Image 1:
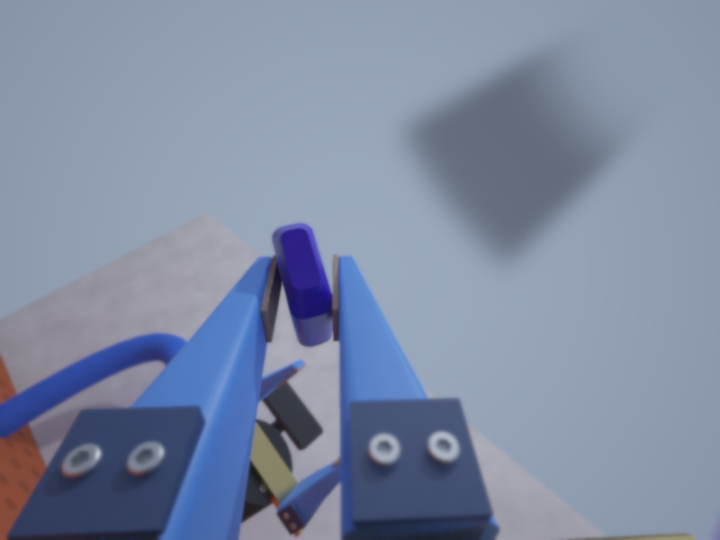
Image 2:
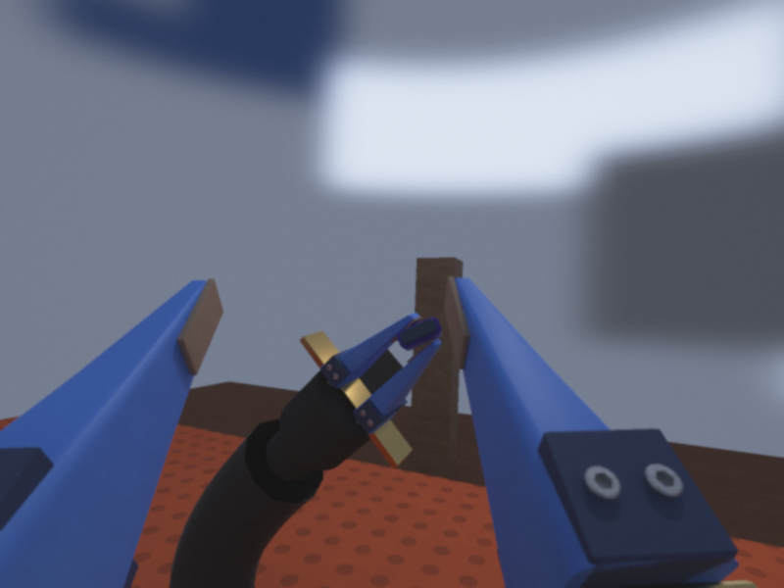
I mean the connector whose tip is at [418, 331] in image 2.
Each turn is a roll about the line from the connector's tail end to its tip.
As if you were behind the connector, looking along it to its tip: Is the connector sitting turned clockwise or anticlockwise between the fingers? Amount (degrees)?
anticlockwise, 15°
